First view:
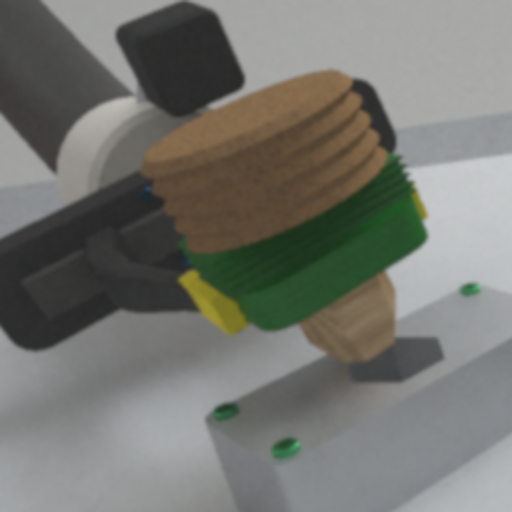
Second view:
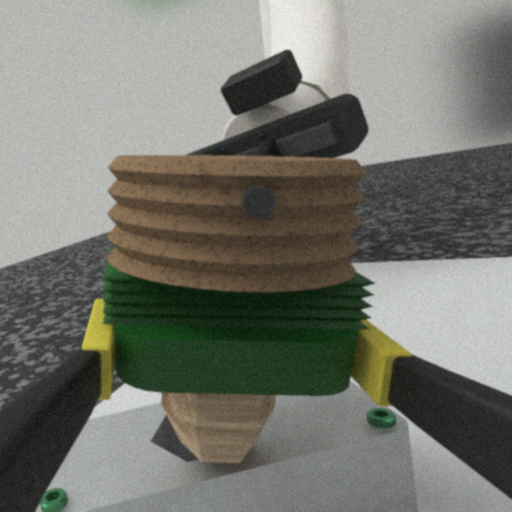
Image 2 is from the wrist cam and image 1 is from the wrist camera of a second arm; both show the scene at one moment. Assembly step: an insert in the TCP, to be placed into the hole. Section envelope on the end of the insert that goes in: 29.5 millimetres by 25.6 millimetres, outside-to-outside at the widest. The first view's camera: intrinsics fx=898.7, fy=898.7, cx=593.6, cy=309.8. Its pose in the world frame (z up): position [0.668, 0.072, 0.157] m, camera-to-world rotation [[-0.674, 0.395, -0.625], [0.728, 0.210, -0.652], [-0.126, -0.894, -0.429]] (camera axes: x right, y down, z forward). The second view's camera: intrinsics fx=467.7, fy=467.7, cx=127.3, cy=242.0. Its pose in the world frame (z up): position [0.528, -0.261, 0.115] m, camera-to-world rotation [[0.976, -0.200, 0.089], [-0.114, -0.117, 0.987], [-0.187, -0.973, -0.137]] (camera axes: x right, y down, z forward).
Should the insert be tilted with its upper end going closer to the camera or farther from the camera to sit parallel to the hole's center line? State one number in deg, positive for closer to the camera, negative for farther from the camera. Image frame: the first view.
-1
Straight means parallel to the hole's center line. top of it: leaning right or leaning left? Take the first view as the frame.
left
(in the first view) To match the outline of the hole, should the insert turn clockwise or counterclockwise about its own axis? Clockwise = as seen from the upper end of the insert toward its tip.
Counterclockwise
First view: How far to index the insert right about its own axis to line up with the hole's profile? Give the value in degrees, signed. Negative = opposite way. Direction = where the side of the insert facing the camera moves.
8
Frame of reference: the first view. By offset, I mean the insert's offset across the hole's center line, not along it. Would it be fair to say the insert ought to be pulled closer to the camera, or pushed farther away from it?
pulled
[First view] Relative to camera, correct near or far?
Near
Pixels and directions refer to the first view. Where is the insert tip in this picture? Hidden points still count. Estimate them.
(369, 345)
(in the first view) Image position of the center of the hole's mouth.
(395, 359)
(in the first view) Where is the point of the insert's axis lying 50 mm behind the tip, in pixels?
(289, 196)
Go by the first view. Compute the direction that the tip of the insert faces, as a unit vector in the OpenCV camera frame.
[0.31, 0.82, 0.48]
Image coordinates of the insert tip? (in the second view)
(215, 442)
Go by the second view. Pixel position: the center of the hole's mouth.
(202, 428)
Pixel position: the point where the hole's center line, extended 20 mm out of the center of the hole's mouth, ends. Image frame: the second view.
(190, 363)
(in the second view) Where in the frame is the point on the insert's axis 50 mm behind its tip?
(225, 259)
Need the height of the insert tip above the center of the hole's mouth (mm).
2.0 mm
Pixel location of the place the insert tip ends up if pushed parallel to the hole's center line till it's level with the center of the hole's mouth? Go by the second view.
(217, 449)
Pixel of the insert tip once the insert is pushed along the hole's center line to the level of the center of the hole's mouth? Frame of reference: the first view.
(371, 351)
